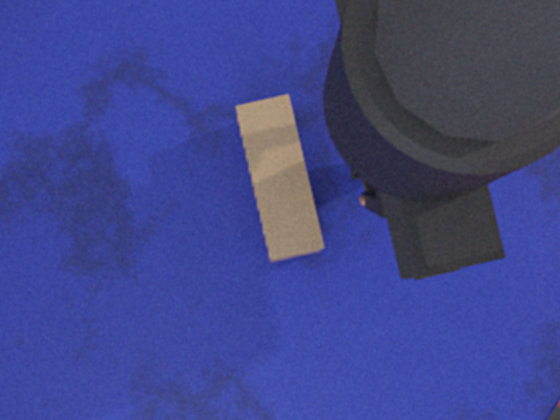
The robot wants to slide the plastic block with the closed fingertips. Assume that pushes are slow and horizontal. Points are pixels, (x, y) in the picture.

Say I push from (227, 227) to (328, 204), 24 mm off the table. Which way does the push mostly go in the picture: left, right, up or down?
right

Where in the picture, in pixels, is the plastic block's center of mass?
(279, 181)

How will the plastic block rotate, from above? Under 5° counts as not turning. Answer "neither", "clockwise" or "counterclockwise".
counterclockwise
